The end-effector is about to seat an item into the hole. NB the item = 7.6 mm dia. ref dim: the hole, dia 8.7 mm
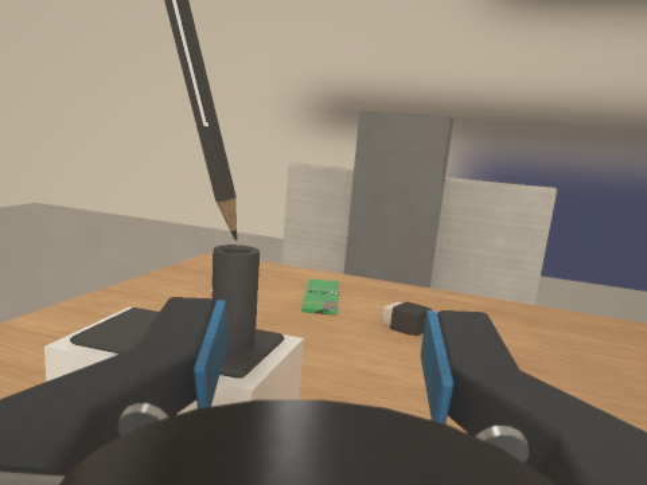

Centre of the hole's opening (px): [236, 249]
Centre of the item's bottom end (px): [236, 240]
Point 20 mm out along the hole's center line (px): [239, 186]
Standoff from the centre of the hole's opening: 2.3 mm
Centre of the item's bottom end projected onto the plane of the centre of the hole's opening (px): [235, 246]
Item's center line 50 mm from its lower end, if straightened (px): [242, 76]
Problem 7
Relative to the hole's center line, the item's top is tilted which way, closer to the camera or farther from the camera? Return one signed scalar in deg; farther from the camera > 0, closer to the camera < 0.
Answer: -2.5
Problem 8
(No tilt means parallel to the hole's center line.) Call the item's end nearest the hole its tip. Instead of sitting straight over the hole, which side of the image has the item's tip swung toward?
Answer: Right
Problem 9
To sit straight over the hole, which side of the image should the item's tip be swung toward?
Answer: Left
